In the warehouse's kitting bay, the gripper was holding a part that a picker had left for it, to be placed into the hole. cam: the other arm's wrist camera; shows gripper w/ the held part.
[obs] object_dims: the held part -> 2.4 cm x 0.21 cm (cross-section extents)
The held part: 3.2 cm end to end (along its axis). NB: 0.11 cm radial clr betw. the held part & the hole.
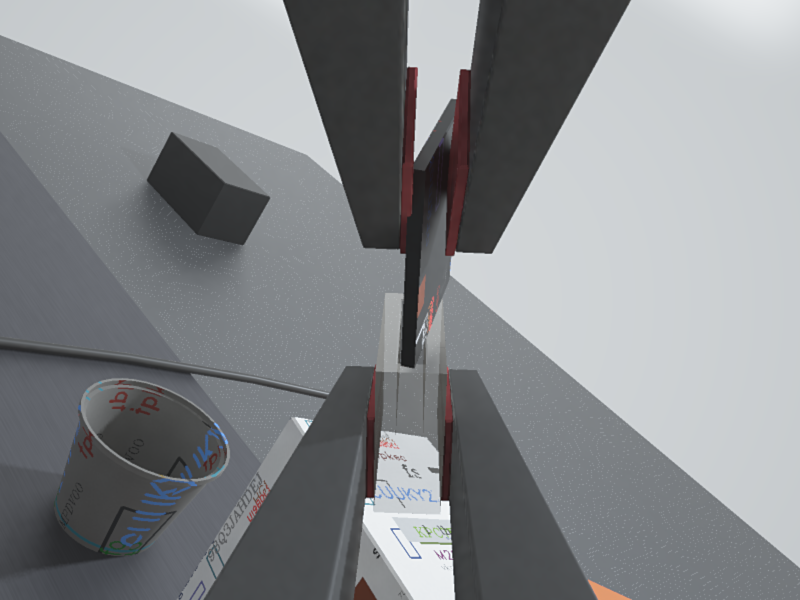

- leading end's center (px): (426, 320)
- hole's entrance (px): (412, 328)
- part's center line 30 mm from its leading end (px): (438, 145)
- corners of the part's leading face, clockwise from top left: (437, 278), (449, 280), (414, 369), (400, 366)
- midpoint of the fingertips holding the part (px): (428, 212)
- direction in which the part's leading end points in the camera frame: [-0.03, 0.81, 0.59]
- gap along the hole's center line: 4 mm
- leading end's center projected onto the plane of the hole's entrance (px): (426, 341)
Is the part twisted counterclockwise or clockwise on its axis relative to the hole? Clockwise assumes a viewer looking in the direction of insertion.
clockwise
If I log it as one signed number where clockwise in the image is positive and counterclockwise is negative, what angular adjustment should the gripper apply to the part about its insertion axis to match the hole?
-13°
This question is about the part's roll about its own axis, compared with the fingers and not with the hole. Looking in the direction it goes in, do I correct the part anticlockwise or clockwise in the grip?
anticlockwise
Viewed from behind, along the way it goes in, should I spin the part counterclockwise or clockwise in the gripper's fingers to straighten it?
counterclockwise
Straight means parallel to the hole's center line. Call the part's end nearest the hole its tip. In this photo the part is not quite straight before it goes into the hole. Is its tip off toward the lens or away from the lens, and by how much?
Away from the lens, 15°
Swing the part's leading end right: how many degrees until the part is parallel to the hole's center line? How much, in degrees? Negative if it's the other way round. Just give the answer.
1
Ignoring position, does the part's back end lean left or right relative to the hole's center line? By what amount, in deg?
right, 1°
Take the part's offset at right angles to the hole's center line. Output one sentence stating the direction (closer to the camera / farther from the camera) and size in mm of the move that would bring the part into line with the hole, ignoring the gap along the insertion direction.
Move it 5 mm farther from the camera.
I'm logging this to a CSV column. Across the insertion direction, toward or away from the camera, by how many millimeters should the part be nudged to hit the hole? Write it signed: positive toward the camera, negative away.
-5
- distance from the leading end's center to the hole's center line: 5 mm
